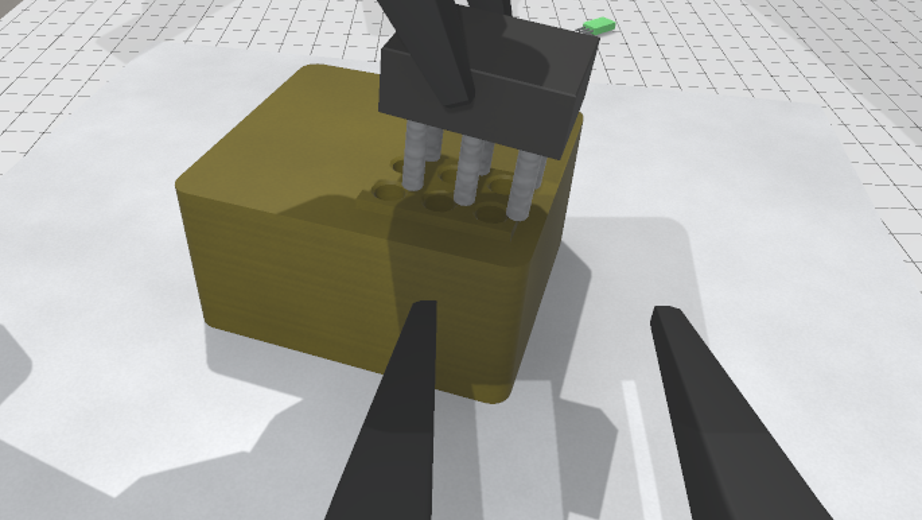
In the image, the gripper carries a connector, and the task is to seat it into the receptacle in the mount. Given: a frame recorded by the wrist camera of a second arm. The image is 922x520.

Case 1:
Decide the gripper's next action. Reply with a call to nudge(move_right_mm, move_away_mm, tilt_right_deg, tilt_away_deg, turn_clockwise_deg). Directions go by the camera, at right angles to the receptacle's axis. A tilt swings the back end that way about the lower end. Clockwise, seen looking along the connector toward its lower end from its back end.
nudge(-5.4, 3.4, -3, 4, 0)
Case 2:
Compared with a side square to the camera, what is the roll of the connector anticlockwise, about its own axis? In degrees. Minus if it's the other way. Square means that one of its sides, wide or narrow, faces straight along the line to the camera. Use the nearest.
-11
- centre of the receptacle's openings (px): x=447, y=187
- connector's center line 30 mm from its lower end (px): x=491, y=60
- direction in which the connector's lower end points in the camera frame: [-0.08, 0.71, 0.70]
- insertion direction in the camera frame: [-0.03, 0.77, 0.64]
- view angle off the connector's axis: 53°
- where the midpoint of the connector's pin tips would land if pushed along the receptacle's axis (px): x=470, y=196
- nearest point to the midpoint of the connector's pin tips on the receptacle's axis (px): x=448, y=174
